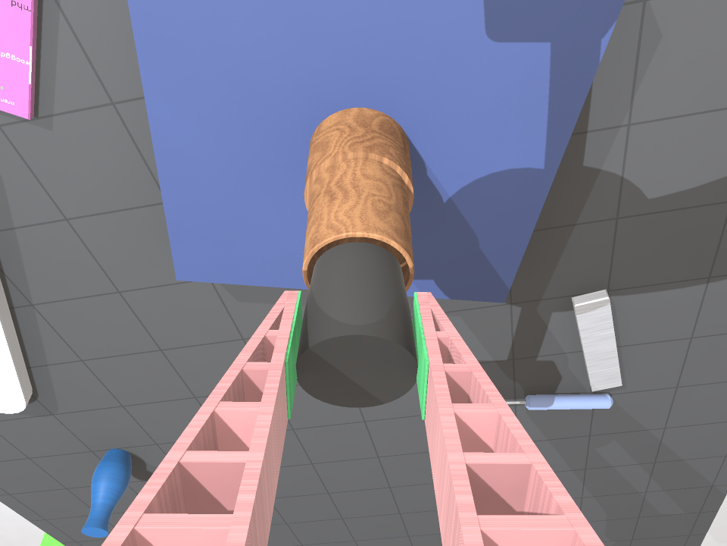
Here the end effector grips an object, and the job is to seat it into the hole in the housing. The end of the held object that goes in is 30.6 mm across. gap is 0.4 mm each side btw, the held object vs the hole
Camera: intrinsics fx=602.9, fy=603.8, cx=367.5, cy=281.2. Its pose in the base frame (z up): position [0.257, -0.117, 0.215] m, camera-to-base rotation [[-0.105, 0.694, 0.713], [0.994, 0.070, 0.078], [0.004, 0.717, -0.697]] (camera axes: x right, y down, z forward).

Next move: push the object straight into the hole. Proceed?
Yes. It's lined up and straight, so guide it straight in.
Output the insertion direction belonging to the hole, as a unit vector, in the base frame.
[0.00, 0.00, -1.00]
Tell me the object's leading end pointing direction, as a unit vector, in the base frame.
[0.00, 0.00, -1.00]
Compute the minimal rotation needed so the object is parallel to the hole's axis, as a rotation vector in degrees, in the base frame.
[0, 0, 0]
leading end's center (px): (357, 275)
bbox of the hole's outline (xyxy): [307, 236, 409, 309]
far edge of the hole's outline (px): (357, 309)
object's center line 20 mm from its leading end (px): (357, 325)
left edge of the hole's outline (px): (307, 274)
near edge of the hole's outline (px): (358, 236)
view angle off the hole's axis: 45°
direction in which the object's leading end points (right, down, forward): [-0.01, -0.72, 0.70]
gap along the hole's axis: 0 mm
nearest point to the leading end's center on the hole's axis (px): (358, 275)
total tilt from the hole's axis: 0°
